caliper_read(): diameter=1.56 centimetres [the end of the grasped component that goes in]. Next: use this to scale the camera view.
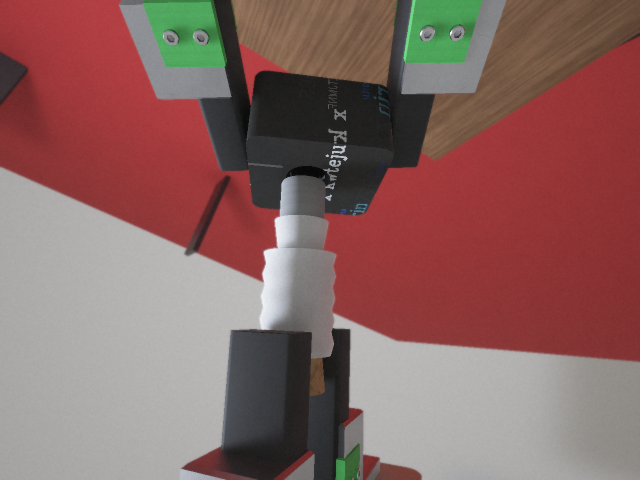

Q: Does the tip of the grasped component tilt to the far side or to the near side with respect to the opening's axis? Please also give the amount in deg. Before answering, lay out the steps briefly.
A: Tip at x=303, y=183
30 mm back along its center line: x=299, y=267
If it were straight, that would be at x=300, y=262
The difference has a component of 6.6 px to the far side
At about 1.03 px/mm, that's 6.6 / 1.03 = 6.4 mm
Its rear end leans asin(6.4 / 30) = 12° that way, so its tip points to the near side
=> near side, 12°
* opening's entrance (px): x=308, y=179
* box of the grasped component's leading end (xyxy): [283, 175, 324, 190]
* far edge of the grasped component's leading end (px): x=303, y=190
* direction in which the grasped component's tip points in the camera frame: [0.03, -0.98, 0.19]
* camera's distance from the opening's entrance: 13.2 cm
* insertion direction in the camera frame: [0.01, -0.92, 0.40]
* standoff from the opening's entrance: 2.3 mm
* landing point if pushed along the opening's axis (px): x=304, y=177
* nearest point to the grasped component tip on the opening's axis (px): x=308, y=184
